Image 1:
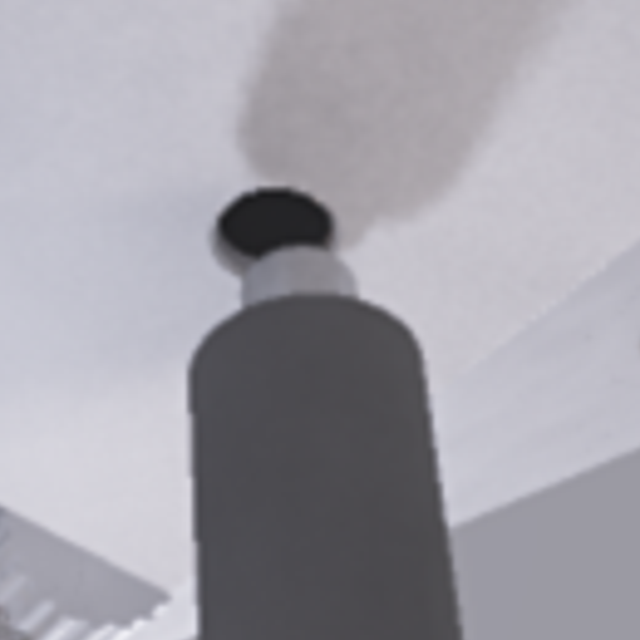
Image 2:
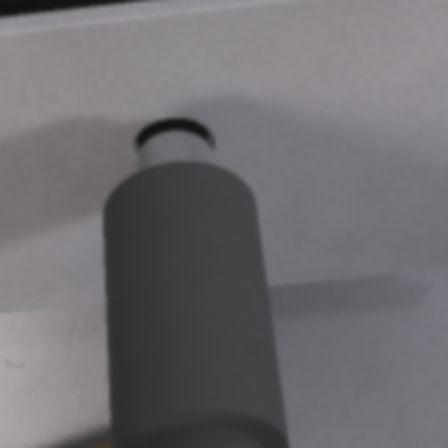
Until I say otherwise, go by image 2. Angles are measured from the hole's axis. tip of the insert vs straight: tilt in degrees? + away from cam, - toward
+4.5°

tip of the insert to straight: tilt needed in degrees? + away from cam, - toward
-4.5°

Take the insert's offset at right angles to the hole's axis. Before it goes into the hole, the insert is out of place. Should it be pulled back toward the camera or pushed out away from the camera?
Pushed out

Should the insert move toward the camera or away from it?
away

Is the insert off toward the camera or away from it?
toward
